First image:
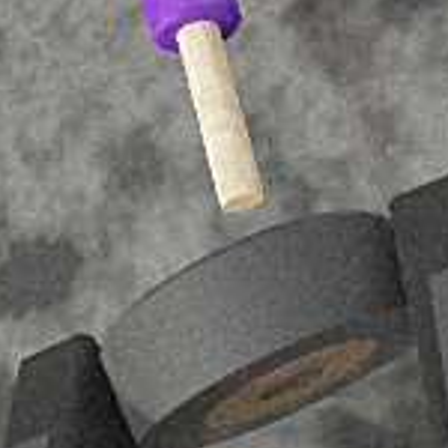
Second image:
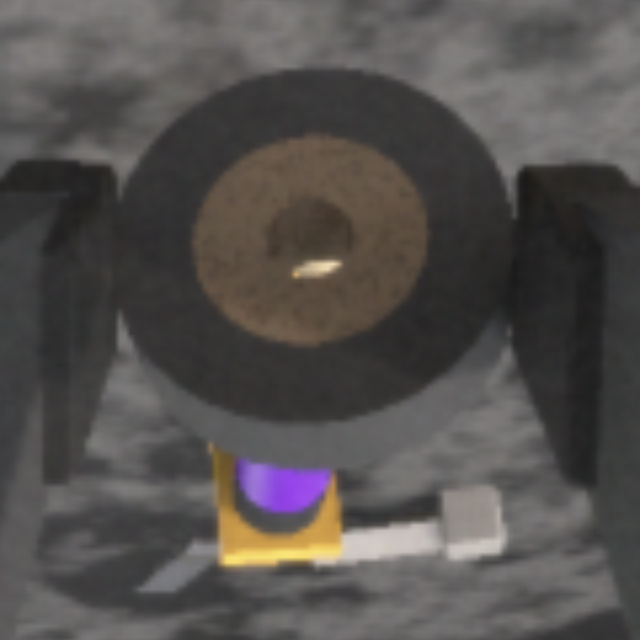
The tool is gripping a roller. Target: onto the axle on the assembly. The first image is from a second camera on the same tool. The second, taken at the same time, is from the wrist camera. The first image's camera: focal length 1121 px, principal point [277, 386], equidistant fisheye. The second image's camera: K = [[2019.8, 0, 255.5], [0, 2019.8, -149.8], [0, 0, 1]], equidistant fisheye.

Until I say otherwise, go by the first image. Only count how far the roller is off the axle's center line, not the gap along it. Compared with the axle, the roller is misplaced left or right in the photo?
Left
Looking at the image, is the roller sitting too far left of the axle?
Yes
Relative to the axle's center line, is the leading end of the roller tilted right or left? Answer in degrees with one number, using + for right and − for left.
-10
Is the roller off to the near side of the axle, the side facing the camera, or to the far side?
near
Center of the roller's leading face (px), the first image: [246, 290]
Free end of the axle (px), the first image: [243, 202]
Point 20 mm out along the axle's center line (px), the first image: [287, 370]
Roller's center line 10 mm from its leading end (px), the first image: [289, 380]
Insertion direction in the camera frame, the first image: [-0.25, -0.95, 0.18]
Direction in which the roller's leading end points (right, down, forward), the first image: [-0.41, -0.89, 0.20]
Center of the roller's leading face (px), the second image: [322, 296]
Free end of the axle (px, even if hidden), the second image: [331, 228]
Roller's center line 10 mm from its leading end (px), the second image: [310, 239]
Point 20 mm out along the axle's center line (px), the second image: [352, 120]
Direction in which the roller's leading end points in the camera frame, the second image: [0.12, 0.63, 0.77]
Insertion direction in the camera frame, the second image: [-0.06, 0.61, 0.79]
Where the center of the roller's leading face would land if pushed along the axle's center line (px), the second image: [309, 361]
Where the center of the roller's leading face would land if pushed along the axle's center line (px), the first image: [214, 165]
